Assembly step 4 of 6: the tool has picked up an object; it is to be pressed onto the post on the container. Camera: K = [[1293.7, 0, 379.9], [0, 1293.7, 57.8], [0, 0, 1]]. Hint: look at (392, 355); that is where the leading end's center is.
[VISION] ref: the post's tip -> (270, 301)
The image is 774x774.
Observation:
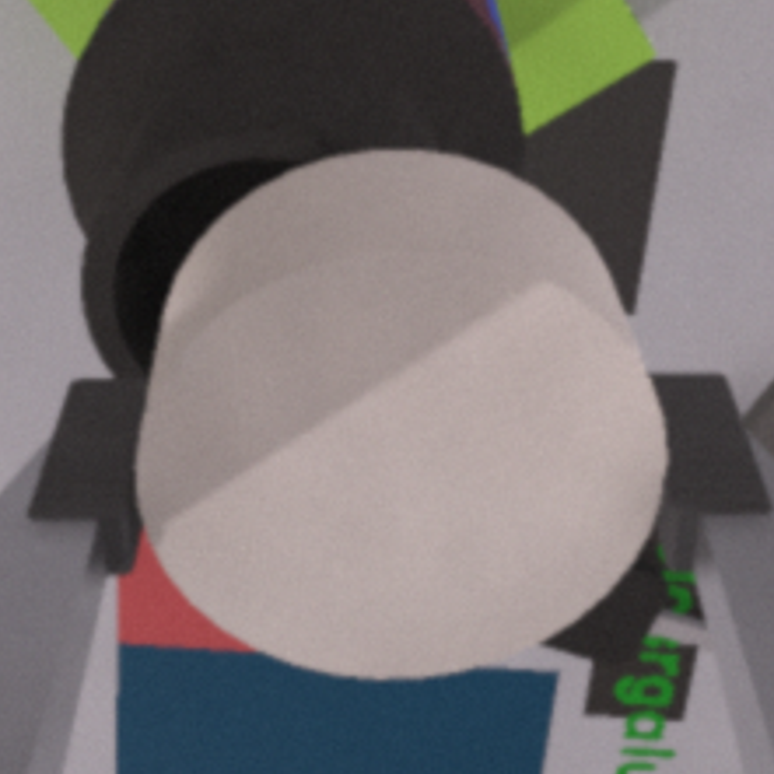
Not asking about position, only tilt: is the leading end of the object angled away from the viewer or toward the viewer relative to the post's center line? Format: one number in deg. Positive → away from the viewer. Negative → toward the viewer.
-1
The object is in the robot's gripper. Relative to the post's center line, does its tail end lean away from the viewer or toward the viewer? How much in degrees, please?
away, 1°
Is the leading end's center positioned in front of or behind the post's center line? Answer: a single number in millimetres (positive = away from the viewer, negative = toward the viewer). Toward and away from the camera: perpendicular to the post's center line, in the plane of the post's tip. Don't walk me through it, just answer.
1
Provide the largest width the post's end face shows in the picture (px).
368 px
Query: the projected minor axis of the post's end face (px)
318 px
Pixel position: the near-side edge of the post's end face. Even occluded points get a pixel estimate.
(280, 133)
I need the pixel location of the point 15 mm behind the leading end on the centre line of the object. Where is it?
(401, 463)
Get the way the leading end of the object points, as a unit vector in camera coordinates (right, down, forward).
[-0.04, -0.38, 0.93]
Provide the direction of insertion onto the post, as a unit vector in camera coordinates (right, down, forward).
[0.01, -0.35, 0.94]
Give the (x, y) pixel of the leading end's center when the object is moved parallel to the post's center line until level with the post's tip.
(392, 318)
